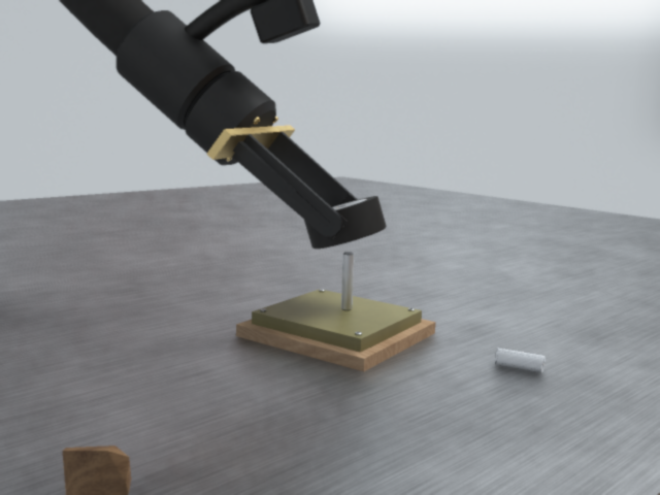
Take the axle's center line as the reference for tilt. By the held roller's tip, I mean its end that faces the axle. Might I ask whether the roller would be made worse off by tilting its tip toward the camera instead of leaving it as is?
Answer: Yes
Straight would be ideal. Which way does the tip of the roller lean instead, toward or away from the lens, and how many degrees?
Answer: Toward the lens, 4°
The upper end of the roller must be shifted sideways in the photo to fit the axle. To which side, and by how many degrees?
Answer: Right, 18°
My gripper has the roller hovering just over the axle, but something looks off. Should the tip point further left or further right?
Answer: Further left.
